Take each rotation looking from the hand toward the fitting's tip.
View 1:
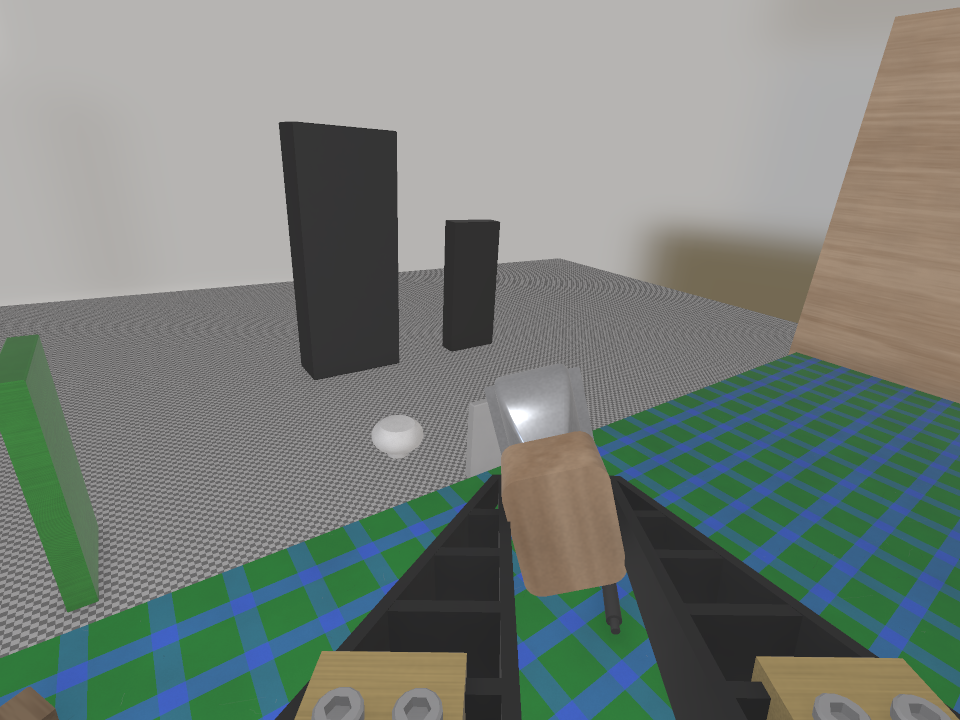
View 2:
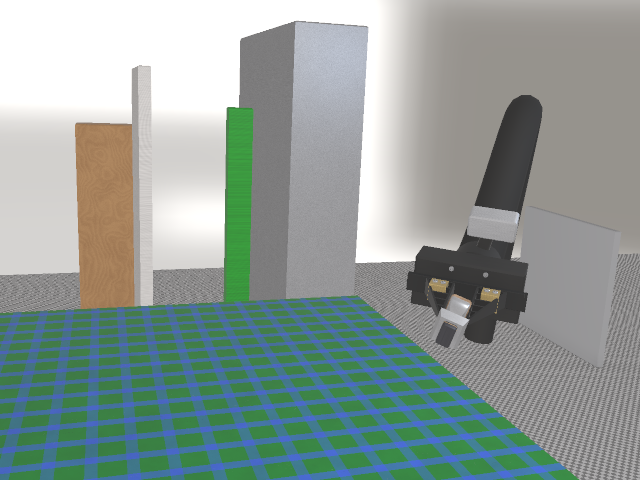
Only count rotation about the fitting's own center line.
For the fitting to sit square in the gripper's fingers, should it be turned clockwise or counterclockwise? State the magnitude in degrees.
clockwise, 14 degrees
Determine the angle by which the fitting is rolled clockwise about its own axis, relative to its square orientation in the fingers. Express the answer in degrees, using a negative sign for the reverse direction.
-14
